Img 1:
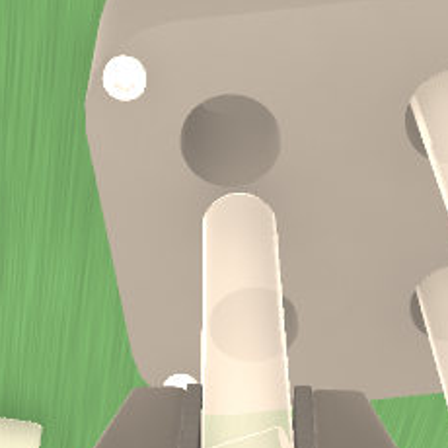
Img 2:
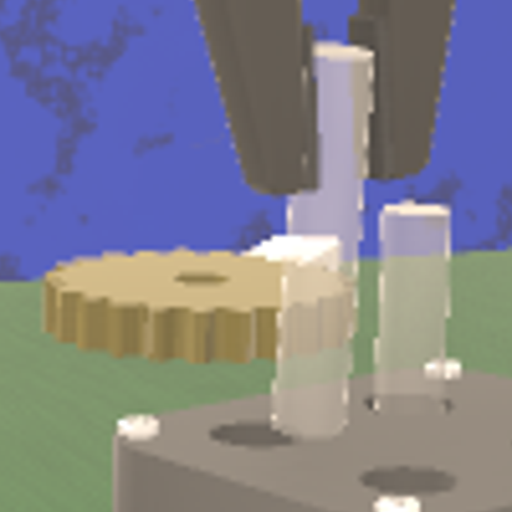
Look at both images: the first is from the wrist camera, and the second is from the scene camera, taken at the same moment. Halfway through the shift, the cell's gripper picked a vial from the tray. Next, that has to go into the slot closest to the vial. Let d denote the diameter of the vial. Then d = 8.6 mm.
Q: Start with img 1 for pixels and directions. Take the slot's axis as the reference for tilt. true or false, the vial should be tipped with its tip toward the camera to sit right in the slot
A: false
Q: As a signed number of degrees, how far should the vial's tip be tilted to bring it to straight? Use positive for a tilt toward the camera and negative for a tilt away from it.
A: -4°
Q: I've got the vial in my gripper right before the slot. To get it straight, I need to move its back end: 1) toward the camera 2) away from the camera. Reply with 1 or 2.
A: 1
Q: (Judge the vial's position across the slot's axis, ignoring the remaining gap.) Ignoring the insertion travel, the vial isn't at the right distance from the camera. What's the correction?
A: Bring it closer to the camera.
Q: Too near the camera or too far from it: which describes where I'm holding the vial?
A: Too far from it.
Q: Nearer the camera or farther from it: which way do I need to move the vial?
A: Nearer the camera.
